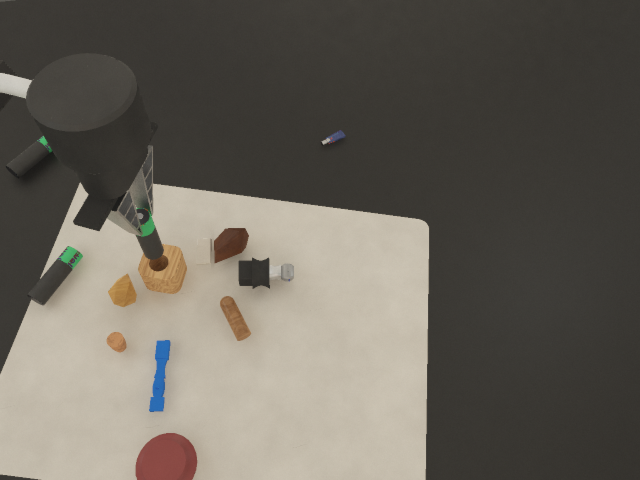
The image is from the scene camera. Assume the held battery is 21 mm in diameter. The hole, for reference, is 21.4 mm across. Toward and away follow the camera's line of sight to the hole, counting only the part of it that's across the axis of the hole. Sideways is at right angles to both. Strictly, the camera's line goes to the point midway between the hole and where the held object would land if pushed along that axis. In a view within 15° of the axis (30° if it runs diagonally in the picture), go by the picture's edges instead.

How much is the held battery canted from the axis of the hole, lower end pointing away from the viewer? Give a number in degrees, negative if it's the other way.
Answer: 0.0

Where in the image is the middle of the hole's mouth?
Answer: (158, 262)

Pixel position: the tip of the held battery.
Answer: (153, 251)

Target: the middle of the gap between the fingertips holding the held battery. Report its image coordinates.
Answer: (141, 222)

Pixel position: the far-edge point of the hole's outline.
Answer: (155, 255)

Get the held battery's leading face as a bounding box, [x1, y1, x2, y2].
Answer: [143, 242, 163, 259]

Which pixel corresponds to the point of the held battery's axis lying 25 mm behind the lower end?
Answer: (149, 239)

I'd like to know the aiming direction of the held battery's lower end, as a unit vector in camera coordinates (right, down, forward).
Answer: [-0.07, 0.49, 0.87]

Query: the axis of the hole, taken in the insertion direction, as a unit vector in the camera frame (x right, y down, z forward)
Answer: [-0.07, 0.49, 0.87]

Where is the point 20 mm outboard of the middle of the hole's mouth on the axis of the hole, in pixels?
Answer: (155, 254)

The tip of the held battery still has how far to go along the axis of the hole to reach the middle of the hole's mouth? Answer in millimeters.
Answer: 27.1 mm

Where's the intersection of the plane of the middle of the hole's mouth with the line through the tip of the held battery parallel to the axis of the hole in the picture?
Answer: (158, 262)
